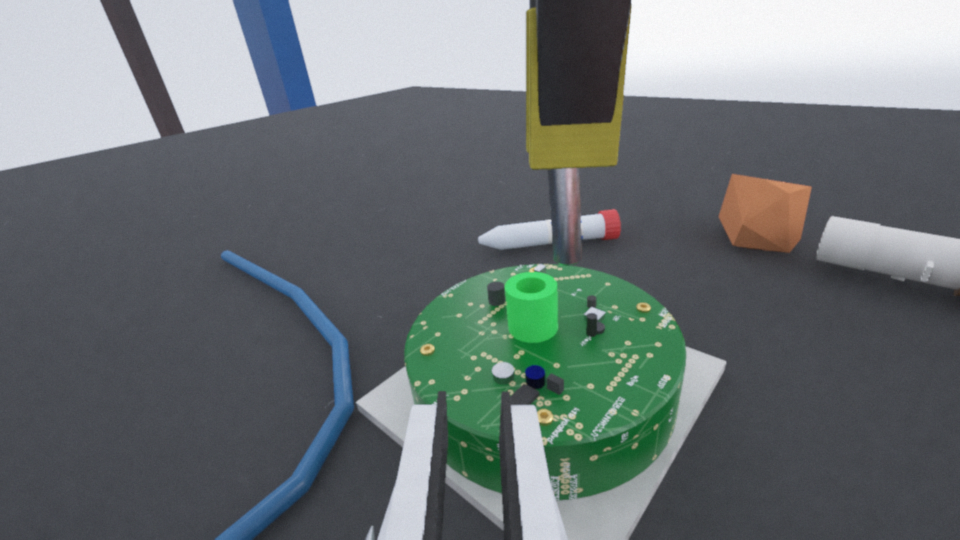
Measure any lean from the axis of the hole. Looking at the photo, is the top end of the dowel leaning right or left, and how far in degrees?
Left, 2.3°

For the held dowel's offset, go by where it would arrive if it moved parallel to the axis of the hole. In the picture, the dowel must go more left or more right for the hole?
More left

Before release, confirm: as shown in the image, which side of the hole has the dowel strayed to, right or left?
Right

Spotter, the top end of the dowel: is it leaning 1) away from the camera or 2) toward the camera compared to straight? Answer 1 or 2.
1

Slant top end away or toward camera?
toward

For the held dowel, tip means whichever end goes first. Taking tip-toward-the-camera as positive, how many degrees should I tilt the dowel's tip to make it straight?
-2.0 degrees

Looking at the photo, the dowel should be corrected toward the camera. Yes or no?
No

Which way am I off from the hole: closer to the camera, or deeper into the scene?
Closer to the camera.
